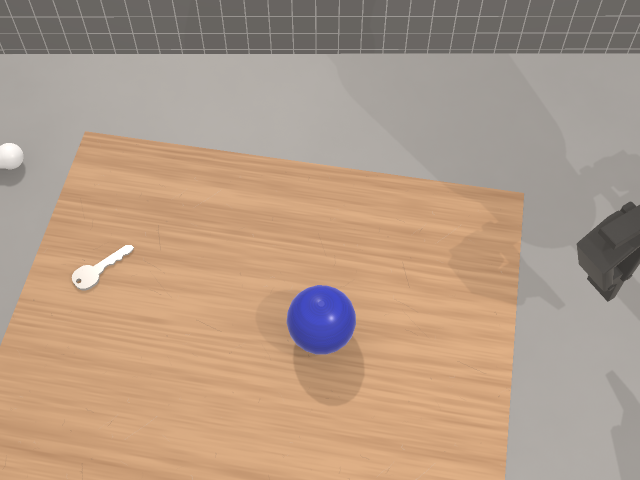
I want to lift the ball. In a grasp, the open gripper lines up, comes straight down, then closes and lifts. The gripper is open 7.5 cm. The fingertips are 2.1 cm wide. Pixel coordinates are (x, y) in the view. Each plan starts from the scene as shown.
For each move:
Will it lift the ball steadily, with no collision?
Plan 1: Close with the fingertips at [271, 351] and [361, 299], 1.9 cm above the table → Yes
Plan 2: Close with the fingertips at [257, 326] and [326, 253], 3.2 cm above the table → No
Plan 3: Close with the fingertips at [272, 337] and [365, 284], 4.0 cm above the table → No
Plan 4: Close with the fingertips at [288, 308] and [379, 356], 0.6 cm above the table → Yes
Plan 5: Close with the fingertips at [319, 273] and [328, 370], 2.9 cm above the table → Yes
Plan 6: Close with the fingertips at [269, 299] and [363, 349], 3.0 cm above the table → Yes
